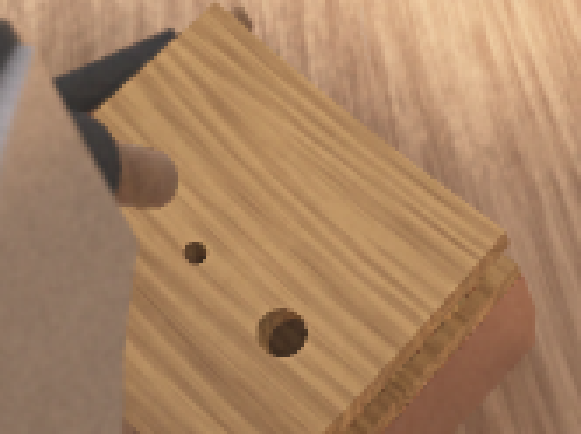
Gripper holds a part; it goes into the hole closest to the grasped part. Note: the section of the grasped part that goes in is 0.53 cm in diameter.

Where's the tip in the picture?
[151, 178]
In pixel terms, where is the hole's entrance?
[281, 332]
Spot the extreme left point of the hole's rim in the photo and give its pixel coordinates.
[256, 329]
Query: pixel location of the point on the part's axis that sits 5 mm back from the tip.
[126, 174]
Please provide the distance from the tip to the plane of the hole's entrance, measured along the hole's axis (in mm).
42
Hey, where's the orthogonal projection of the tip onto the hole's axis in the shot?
[146, 215]
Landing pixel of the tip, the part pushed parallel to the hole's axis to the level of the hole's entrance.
[283, 305]
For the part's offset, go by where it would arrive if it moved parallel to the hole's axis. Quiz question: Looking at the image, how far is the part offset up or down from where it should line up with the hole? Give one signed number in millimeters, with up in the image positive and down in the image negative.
+3 mm
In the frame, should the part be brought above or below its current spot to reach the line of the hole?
Below
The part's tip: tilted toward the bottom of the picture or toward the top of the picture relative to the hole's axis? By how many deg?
18.4° up
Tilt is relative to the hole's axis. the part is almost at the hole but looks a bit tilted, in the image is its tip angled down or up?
its tip is angled up.
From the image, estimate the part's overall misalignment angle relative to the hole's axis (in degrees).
18.4
